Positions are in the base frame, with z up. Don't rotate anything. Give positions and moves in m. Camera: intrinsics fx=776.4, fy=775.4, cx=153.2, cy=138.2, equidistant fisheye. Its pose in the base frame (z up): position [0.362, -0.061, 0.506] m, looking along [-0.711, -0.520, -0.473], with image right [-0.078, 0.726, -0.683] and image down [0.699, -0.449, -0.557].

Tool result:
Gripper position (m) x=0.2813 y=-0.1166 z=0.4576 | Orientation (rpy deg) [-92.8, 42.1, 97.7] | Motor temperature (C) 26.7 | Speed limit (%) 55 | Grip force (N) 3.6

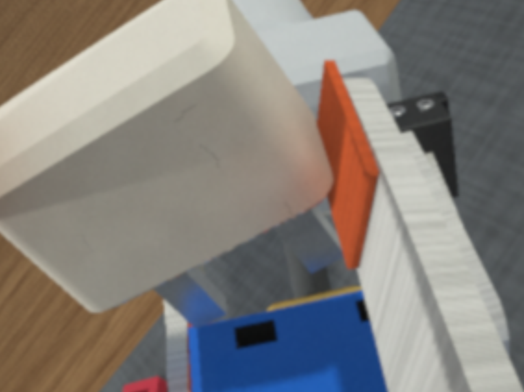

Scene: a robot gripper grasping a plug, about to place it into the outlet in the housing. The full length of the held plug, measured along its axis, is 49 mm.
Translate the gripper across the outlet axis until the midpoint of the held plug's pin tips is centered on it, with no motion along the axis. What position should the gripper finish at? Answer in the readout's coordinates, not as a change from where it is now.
x=0.2802 y=-0.1107 z=0.4545
